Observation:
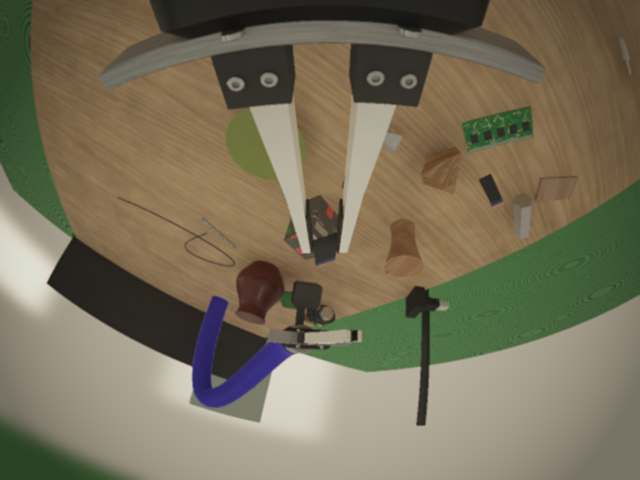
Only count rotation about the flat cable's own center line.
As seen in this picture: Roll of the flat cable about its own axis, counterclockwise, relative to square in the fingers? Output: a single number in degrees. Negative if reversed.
19
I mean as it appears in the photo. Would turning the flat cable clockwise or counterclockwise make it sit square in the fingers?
clockwise
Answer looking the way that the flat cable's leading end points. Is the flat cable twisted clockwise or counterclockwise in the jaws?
counterclockwise
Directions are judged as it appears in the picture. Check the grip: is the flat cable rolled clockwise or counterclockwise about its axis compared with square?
counterclockwise
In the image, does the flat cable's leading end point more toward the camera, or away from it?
away
